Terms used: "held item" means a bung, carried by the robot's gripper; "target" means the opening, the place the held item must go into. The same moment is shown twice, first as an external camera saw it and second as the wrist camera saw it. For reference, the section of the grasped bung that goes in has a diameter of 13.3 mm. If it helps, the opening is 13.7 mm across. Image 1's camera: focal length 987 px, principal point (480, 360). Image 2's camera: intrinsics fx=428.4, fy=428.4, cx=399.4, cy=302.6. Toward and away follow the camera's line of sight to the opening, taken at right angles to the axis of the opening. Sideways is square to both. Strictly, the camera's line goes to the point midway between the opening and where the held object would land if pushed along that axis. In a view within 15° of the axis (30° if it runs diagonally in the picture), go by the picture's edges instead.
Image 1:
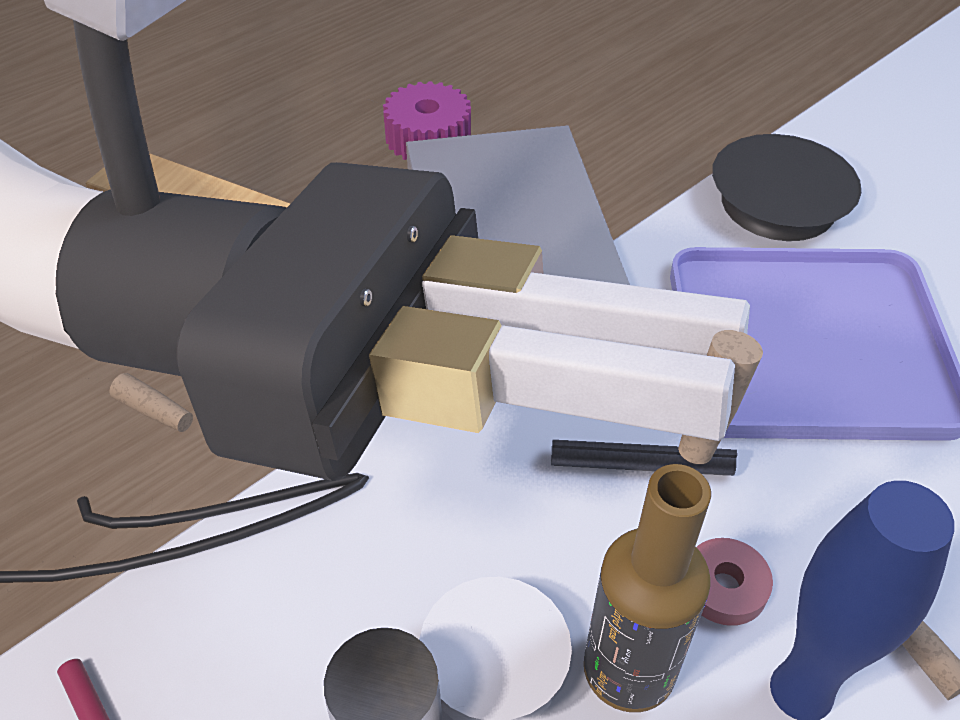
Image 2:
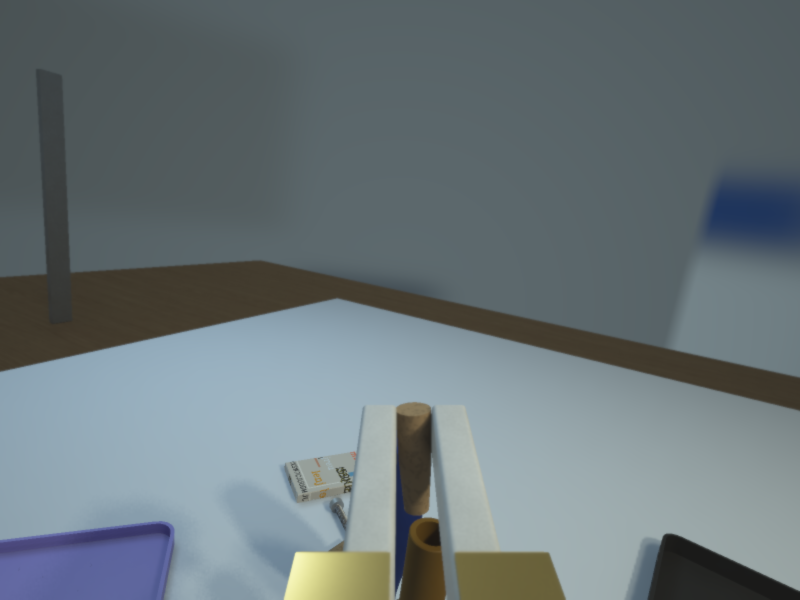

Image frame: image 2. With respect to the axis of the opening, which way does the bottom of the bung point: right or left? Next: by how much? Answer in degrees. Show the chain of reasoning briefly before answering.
Bottom at (416, 507)
30 mm back along its center line: (414, 438)
If it were straight, that would be at (426, 441)
The difference has a component of 12.9 px left
At about 2.54 px/mm, that's 12.9 / 2.54 = 5.1 mm
Its top leans asin(5.1 / 30) = 10° that way, so its bottom points right
=> Right, 10 deg
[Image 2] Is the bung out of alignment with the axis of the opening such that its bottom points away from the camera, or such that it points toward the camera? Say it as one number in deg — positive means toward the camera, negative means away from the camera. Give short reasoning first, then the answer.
Bottom at (416, 507)
30 mm back along its center line: (414, 438)
If it were straight, that would be at (426, 441)
The difference has a component of 1.9 px away from the camera
At about 1.3 px/mm, that's 1.9 / 1.3 = 1.5 mm
Its top leans asin(1.5 / 30) = 3° that way, so its bottom points toward the camera
=> 3
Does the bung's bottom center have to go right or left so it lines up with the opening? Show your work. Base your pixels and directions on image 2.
Bottom at (416, 507), opening at (432, 533)
Gap along the axis ≈ 10.1 mm
Pushed straight in, it lands at (413, 528)
Its miss has a component of 19.5 px left
Scale that way ≈ 2.46 px/mm
Offset = 19.5 / 2.46 = 7.9 mm
=> Right
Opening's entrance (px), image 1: (679, 489)
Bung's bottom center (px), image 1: (695, 451)
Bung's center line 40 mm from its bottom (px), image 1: (735, 352)
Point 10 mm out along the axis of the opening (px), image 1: (685, 470)
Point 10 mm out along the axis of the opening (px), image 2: (435, 512)
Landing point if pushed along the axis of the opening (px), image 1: (689, 470)
